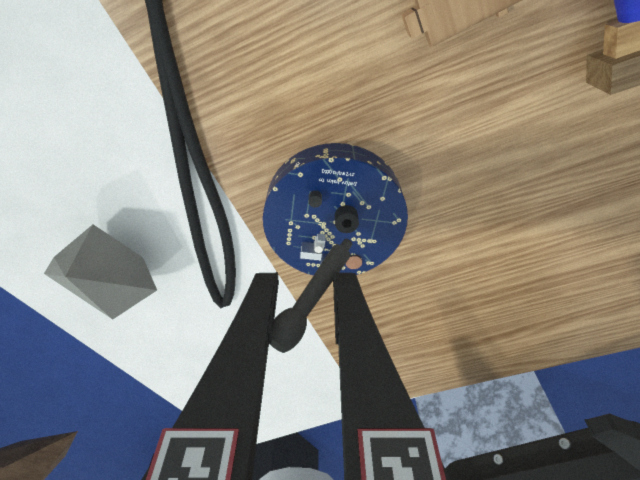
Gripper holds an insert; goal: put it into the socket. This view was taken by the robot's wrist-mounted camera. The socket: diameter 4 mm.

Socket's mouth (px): [346, 223]
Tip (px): [348, 242]
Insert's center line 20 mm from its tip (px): [320, 281]
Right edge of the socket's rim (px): [352, 223]
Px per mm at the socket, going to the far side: 2.1
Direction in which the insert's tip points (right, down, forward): [0.51, -0.68, 0.53]
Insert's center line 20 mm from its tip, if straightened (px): [351, 279]
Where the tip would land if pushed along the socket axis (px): [346, 226]

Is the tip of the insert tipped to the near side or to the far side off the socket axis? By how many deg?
11 degrees to the near side

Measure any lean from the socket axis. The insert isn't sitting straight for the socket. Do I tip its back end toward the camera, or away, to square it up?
Toward

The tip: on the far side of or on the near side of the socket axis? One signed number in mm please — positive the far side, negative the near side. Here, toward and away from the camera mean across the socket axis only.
+1.1

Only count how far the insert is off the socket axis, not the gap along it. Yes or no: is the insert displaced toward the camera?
No

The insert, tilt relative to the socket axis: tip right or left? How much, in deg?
32 degrees right

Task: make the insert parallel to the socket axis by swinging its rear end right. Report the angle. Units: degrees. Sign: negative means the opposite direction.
+32
